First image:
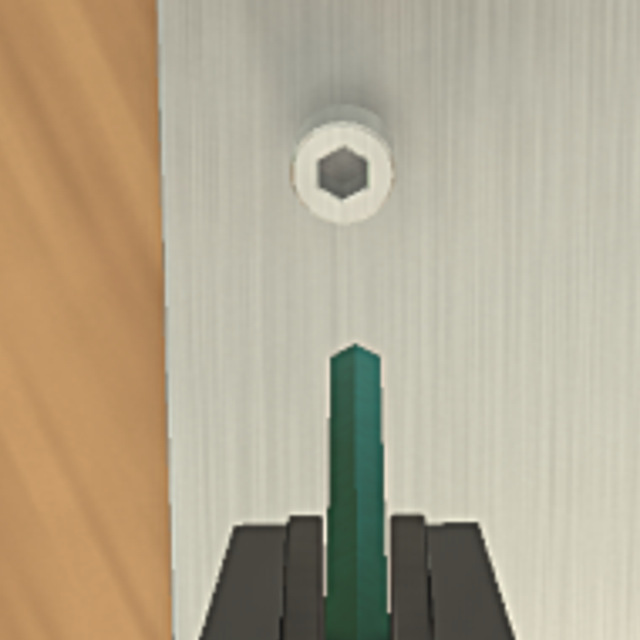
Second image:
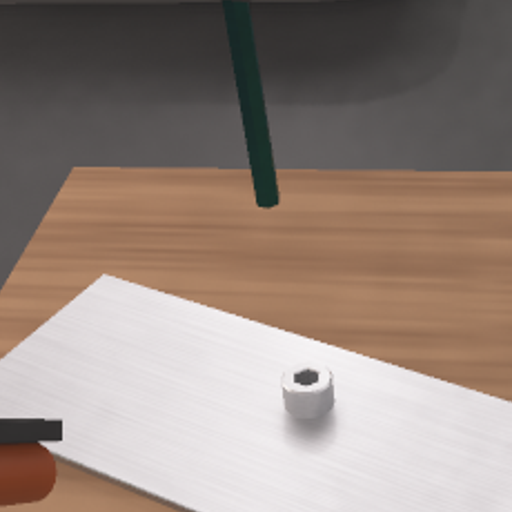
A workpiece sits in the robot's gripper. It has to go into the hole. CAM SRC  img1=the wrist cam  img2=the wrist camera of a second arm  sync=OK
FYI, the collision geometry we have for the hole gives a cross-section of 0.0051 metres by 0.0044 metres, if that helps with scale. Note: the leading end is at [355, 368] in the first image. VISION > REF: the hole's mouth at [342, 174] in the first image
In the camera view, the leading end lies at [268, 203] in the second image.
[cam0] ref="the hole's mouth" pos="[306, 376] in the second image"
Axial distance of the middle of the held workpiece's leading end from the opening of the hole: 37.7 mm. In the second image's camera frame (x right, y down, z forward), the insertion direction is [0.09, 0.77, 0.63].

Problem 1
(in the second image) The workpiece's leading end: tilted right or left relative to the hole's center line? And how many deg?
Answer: right, 3°
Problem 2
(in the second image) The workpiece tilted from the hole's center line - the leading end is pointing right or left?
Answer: right
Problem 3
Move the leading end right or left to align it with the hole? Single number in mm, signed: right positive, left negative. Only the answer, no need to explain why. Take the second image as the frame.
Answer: 4
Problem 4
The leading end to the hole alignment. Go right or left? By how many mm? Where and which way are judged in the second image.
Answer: right, 4 mm
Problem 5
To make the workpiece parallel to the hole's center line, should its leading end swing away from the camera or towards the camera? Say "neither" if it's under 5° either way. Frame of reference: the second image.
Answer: neither
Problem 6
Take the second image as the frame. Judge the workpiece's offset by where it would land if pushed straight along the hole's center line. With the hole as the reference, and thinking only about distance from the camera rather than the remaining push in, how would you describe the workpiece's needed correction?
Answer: Closer to the camera
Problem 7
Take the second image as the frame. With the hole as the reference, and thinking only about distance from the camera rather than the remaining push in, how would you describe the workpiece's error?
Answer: Further from the camera than the target
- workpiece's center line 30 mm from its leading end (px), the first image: [356, 573]
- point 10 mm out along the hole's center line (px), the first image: [341, 209]
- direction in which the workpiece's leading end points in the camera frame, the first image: [-0.01, -0.28, 0.96]
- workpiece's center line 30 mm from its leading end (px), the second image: [240, 34]
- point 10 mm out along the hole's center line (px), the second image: [302, 334]
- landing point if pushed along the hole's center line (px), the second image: [287, 376]
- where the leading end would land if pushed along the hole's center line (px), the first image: [360, 208]
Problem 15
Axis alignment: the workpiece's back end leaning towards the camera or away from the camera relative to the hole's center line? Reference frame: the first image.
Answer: away
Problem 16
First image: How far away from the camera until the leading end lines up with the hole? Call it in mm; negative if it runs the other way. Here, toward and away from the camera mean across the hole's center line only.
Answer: -3
